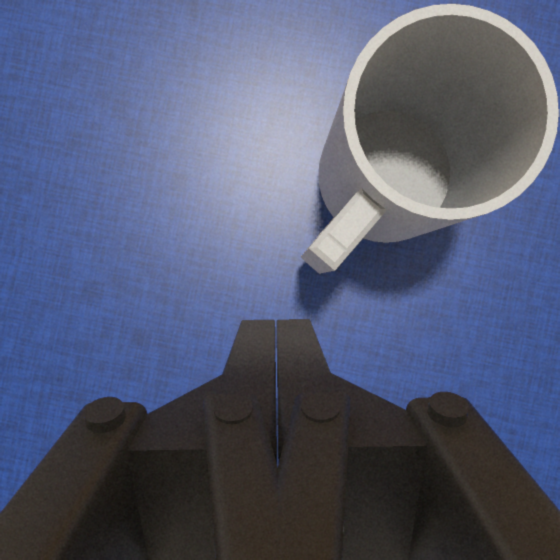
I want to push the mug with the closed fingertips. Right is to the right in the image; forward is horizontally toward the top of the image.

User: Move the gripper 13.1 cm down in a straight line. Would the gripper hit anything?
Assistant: No
